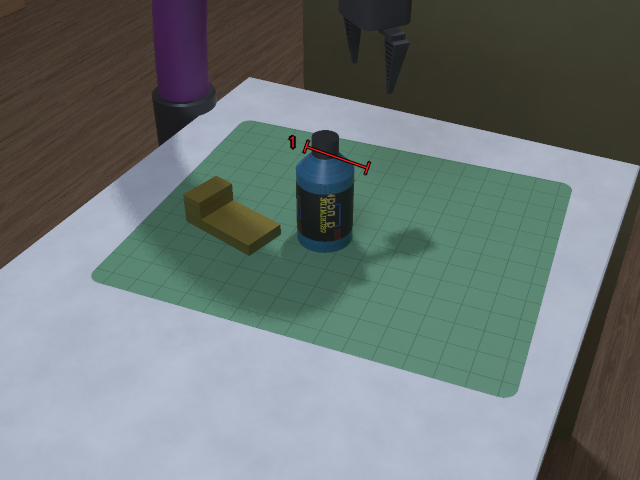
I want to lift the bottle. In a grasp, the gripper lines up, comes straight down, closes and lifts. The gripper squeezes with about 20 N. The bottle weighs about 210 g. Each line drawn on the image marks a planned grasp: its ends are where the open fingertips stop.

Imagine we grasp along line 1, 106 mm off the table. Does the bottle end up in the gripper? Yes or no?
Yes
